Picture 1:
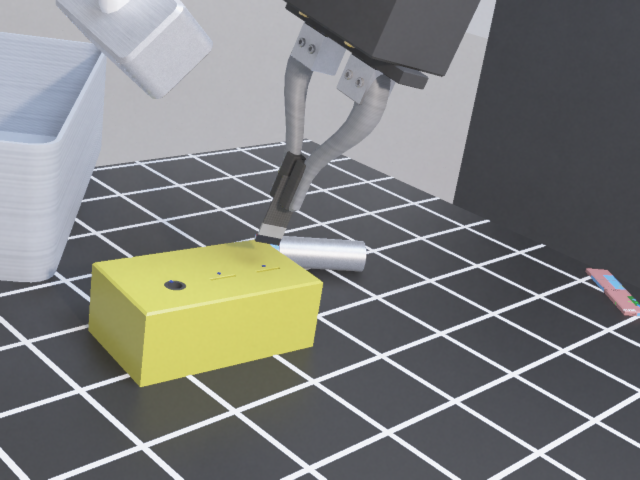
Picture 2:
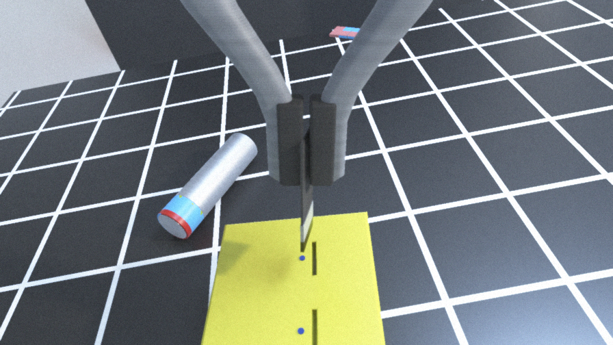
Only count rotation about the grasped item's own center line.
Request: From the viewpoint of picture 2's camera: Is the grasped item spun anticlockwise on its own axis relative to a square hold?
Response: No
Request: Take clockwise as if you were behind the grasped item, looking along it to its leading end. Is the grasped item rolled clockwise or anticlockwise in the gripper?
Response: Clockwise
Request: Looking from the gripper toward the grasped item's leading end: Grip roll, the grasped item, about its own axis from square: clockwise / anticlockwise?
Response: Clockwise
